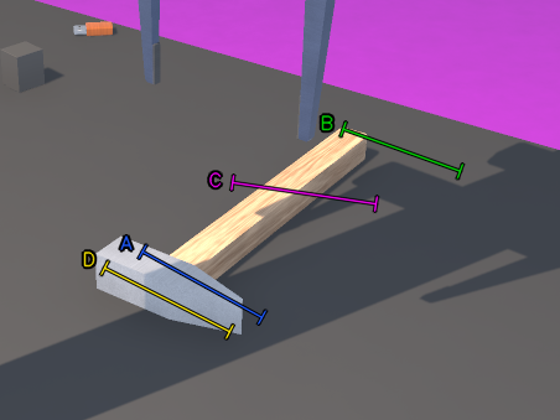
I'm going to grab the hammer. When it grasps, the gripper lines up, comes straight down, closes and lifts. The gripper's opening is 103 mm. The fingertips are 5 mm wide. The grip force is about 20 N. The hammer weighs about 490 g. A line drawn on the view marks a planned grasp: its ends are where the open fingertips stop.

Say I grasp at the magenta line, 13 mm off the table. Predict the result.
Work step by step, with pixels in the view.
Open fingertips: (232, 182) and (375, 203)
Way in: clear.
The fingers overlap it by 6 mm from their tips.
Width at the pads: 27 mm
Once gripped, the pads press on it about 20° from head-on.
Weight: about 490 g
Center of mass: (176, 271), 128 mm horizontally from the middle of where it's gripped
That's more twist than the pads can resist.
Answer: It swings in the fingers, since they grip too far from its center of mass.
